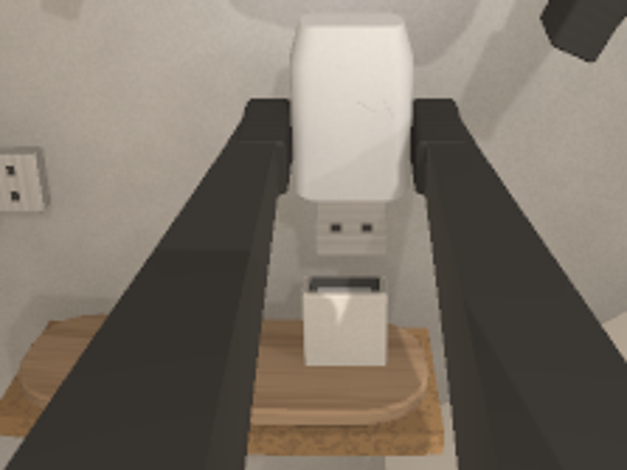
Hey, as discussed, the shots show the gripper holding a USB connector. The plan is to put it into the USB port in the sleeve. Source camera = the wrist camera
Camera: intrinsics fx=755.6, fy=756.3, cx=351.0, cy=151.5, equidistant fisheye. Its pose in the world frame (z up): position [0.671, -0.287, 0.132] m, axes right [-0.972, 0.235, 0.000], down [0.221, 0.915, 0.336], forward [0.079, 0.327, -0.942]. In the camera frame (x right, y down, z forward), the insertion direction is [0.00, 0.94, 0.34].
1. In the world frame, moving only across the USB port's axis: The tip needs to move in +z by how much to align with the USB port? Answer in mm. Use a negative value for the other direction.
0.3

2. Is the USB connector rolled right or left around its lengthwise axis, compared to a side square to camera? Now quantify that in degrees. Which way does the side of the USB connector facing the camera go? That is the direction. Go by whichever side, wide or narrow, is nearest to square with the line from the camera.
0°

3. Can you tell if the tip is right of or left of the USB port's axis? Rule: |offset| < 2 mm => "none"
none

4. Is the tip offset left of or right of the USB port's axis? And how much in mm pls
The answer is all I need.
Right, 1.2 mm

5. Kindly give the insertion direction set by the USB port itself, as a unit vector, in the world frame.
[0.23, 0.97, 0.00]

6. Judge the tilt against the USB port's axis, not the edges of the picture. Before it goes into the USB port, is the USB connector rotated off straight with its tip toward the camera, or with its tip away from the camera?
It's rotated with its tip away from the camera.

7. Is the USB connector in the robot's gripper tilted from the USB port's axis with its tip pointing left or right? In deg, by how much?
0°

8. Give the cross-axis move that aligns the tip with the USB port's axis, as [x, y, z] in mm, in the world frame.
[1.2, -0.3, 0.3]
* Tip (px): (351, 247)
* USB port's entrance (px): (344, 284)
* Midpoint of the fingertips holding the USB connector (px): (351, 123)
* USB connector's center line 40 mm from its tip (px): (351, 29)
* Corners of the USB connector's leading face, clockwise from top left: (317, 240), (385, 240), (386, 255), (316, 255)
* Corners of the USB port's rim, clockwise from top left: (310, 277), (379, 277), (380, 291), (309, 291)
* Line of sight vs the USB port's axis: 60°
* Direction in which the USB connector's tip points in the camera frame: [0.00, 0.88, 0.48]
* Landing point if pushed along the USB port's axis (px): (351, 283)
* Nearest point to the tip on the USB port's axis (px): (344, 248)
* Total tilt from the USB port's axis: 9°
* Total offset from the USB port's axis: 1.2 mm
